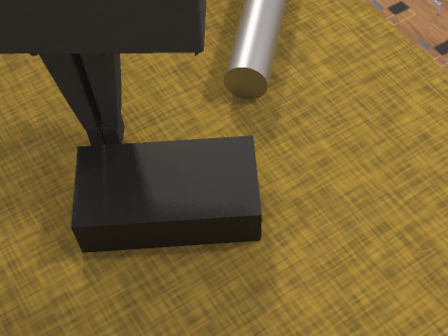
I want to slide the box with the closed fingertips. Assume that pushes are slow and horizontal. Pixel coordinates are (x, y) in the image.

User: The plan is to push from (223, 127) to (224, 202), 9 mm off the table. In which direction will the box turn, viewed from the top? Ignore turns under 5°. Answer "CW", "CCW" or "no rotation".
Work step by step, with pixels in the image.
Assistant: In the image, it goes mostly down.
The center of mass is at (168, 193). Projected to the push's height, it's at (169, 197).
The push's line passes right of the center of mass.
Pushing down, right of the center of mass, turns it clockwise.
Answer: CW
